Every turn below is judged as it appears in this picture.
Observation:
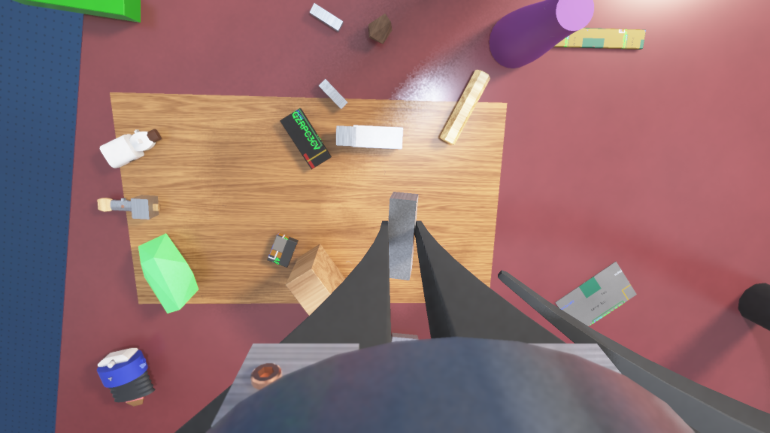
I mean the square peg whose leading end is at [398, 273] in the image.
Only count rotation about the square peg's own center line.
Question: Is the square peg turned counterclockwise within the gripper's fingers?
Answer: No
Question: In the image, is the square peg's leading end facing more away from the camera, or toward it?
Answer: Away
